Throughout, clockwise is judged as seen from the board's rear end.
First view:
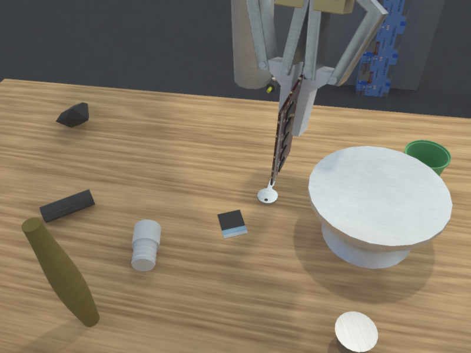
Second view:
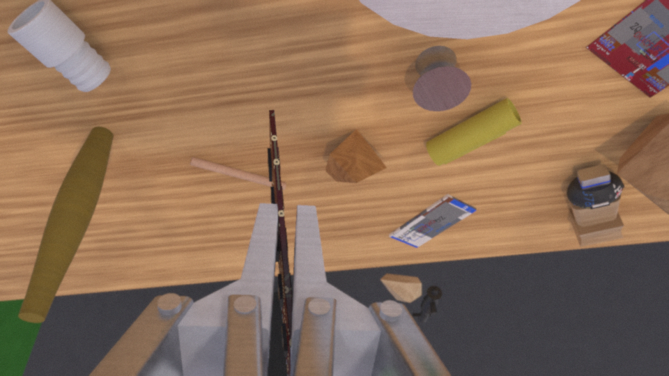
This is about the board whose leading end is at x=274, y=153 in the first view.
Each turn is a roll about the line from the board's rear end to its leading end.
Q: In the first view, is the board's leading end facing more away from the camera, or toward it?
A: toward
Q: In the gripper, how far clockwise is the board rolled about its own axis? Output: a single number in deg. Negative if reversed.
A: -8
